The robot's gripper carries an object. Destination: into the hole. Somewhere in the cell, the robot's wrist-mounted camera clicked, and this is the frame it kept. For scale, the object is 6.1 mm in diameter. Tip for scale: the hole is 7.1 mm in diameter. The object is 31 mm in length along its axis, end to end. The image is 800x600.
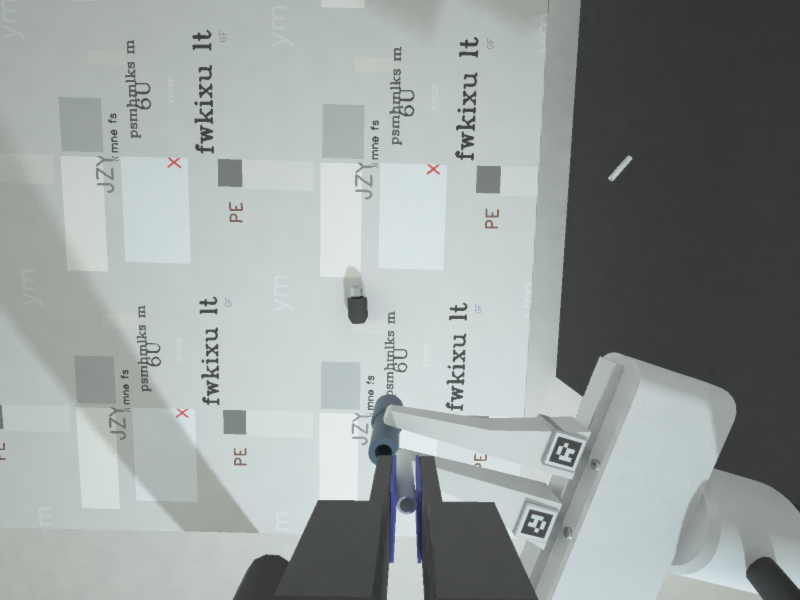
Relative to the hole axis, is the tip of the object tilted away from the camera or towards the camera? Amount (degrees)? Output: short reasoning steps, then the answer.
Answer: If it were straight, the object would be seen about 27° from end-on
It's seen about 26° from end-on
Its tail end leans 27 - 26 = 1° towards the camera, so its tip points away from the camera
Final answer: away, 1°

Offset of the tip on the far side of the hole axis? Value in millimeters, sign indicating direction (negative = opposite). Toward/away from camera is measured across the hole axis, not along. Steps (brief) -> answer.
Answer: Tip at [403, 456], hole at [383, 452]
Gap along the axis ≈ 8.1 mm
Pushed straight in, it lands at [403, 446]
Its miss has a component of 8.0 px towards the camera
Scale that way ≈ 2.4 px/mm
Offset = 8.0 / 2.4 = 3.3 mm
Final answer: -3.3

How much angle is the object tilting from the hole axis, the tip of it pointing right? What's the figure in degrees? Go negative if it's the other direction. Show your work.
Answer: Tip at [403, 456]
30 mm back along its center line: [406, 502]
If it were straight, that would be at [402, 505]
The difference has a component of 4.2 px right
At about 3.31 px/mm, that's 4.2 / 3.31 = 1.3 mm
Its tail end leans asin(1.3 / 30) = 2° that way, so its tip points left
Final answer: -2
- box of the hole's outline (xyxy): [374, 444, 392, 461]
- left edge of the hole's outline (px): [374, 452]
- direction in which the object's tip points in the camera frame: [-0.03, -0.07, 1.00]
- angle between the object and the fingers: 6°
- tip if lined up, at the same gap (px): [382, 463]
